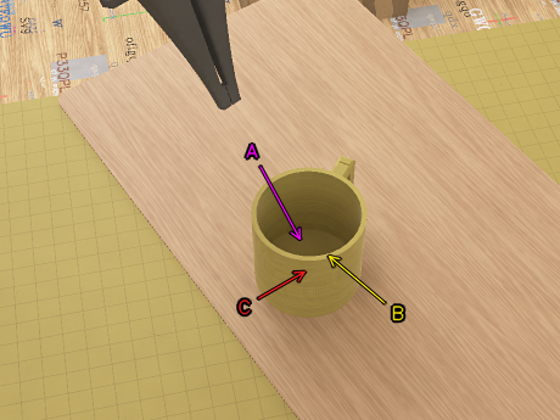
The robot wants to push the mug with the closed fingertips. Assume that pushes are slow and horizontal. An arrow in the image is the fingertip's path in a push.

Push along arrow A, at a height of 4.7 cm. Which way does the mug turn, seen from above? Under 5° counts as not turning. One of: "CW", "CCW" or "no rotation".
CCW
